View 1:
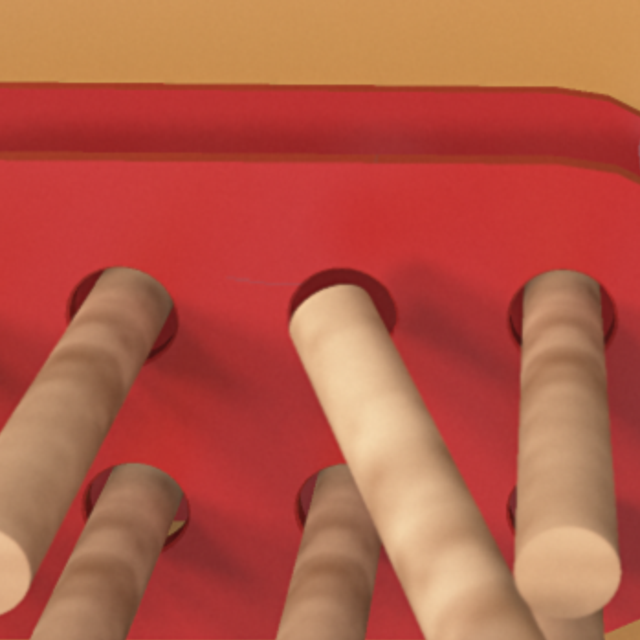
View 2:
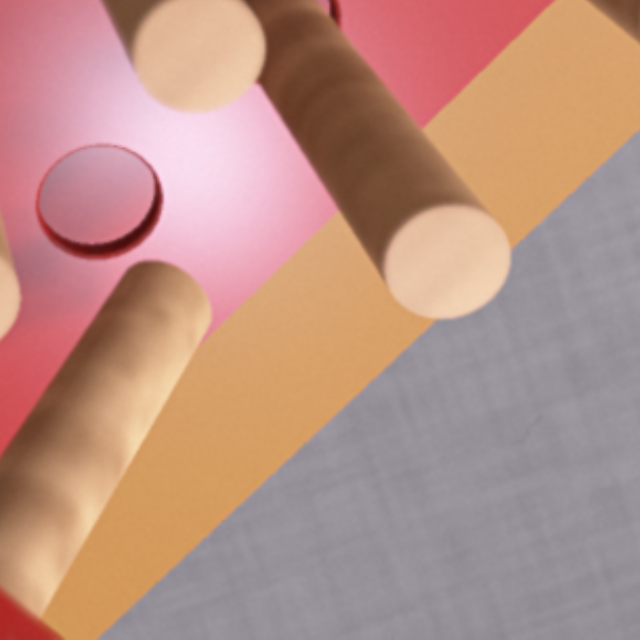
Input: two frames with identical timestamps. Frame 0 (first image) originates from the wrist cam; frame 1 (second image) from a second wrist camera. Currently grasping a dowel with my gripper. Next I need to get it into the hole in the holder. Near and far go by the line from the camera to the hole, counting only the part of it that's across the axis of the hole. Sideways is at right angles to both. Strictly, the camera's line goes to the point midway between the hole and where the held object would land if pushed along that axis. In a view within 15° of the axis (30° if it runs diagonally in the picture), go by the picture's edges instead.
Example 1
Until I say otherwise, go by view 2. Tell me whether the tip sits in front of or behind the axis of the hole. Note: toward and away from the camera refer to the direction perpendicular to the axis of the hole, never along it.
Behind

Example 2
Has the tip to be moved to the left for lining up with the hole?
Yes

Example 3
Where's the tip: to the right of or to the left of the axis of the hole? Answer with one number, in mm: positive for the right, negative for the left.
1.8

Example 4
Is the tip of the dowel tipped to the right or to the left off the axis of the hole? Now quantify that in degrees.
Right, 33°
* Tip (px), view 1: (331, 317)
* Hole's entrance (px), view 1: (343, 318)
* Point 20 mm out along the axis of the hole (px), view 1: (305, 455)
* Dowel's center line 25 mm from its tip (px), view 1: (458, 583)
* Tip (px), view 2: (164, 301)
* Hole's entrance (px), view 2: (99, 202)
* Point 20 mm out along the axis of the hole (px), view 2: (156, 358)
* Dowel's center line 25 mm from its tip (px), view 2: (10, 547)
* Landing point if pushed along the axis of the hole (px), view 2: (141, 241)
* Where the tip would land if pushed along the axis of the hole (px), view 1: (345, 269)

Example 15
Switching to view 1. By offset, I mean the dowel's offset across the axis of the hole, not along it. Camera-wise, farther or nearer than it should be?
Nearer

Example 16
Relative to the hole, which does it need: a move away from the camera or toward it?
away
